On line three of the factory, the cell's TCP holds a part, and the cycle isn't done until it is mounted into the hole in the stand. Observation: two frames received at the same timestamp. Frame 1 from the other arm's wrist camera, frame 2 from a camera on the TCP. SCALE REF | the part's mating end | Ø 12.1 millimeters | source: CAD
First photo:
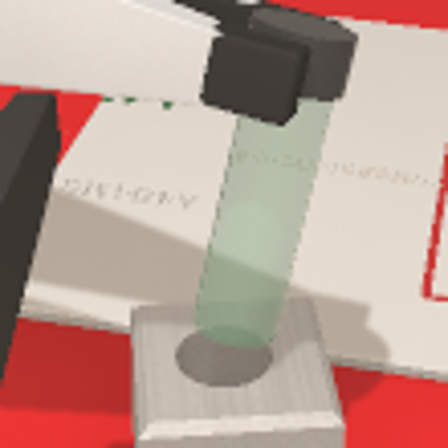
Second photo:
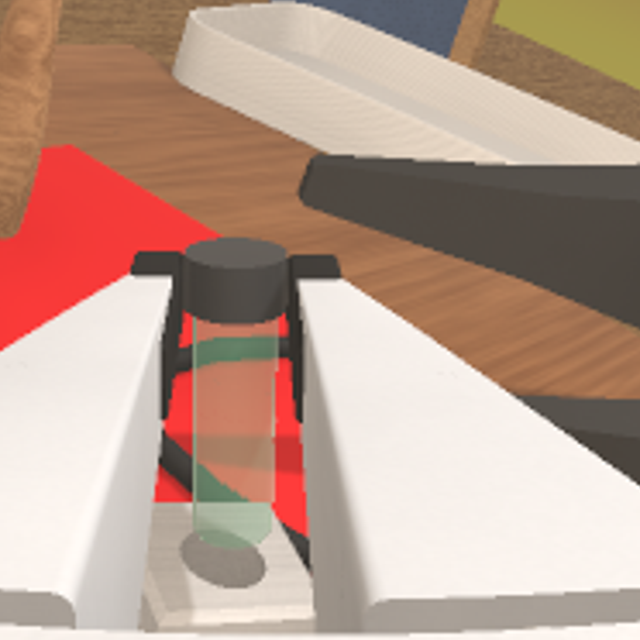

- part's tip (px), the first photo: [233, 330]
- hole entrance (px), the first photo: [224, 355]
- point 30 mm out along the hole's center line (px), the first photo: [229, 177]
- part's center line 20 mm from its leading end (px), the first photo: [264, 199]
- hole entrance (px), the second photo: [223, 558]
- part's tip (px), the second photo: [232, 530]
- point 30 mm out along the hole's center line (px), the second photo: [279, 403]
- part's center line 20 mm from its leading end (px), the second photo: [233, 414]
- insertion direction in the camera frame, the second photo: [-0.30, 0.90, 0.31]
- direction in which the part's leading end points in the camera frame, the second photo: [-0.03, 0.98, 0.21]
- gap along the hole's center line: 4.9 mm
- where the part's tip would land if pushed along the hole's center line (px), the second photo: [224, 553]
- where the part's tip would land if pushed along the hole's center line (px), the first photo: [232, 358]

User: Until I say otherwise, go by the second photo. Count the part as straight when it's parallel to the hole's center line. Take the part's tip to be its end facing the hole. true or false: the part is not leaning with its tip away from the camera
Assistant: true

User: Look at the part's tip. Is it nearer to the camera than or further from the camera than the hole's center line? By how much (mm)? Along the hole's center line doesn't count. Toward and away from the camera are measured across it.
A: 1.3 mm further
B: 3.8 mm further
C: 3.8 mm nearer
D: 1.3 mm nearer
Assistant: A

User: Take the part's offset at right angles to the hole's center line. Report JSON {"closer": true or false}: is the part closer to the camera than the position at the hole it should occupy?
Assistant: {"closer": false}

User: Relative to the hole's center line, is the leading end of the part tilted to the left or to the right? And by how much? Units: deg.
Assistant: 16° right

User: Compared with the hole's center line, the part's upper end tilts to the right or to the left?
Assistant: left
